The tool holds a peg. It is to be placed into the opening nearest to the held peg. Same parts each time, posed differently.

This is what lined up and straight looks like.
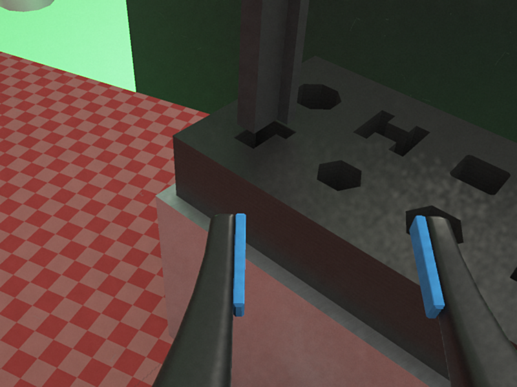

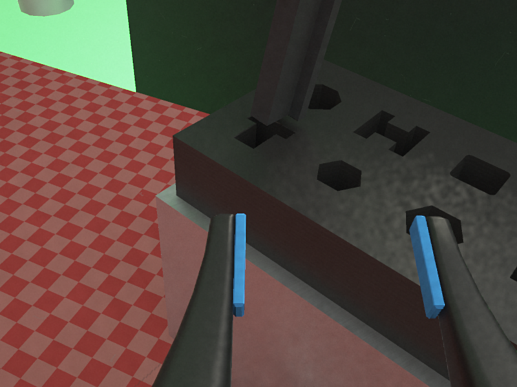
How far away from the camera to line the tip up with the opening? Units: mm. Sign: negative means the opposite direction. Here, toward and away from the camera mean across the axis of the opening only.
-5.0
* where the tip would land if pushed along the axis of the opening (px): [272, 124]
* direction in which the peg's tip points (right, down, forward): [-0.20, 0.73, 0.65]
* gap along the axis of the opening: 4.1 mm

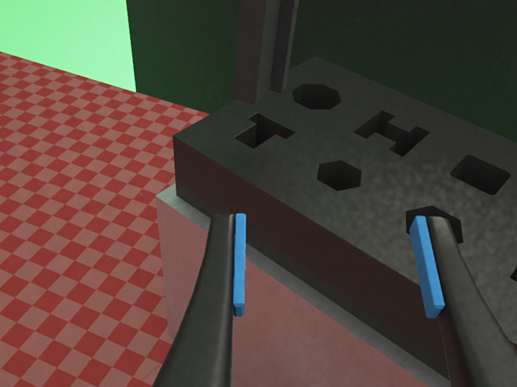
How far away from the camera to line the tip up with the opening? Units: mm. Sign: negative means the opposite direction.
1.9
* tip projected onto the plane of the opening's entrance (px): [251, 134]
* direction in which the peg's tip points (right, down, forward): [-0.10, 0.78, 0.62]
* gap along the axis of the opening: 16.4 mm

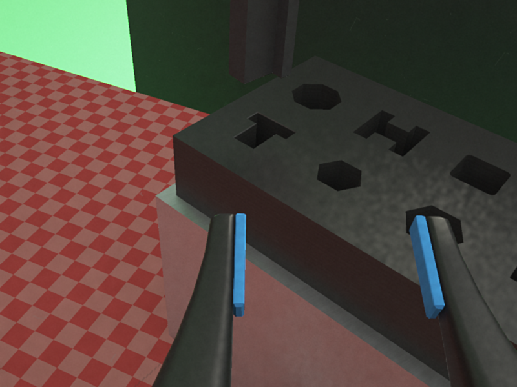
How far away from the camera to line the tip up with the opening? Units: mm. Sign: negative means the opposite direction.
-2.3
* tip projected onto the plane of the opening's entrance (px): [252, 127]
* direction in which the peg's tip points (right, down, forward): [-0.06, 0.74, 0.67]
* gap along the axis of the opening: 20.8 mm

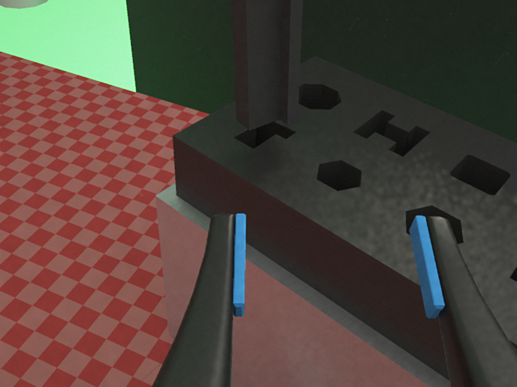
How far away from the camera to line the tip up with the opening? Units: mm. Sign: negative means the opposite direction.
4.0
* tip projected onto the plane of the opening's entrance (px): [261, 139]
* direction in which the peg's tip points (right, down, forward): [0.01, 0.78, 0.63]
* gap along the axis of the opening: 7.8 mm

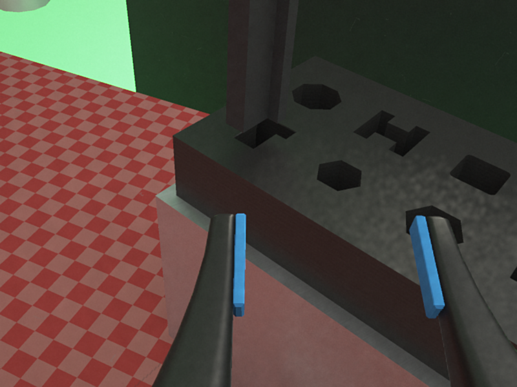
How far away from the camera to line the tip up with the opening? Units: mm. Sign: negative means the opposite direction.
3.8
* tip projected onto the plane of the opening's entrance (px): [250, 138]
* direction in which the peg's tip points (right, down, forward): [-0.06, 0.74, 0.67]
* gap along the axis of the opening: 7.3 mm

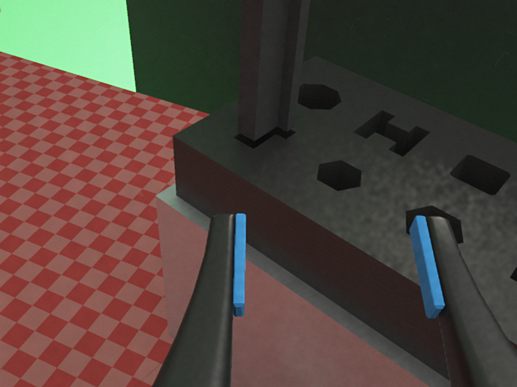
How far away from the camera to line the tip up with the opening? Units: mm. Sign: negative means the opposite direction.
0.0
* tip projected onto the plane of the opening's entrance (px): [261, 131]
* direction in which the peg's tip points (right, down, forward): [-0.06, 0.74, 0.67]
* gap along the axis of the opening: 1.7 mm
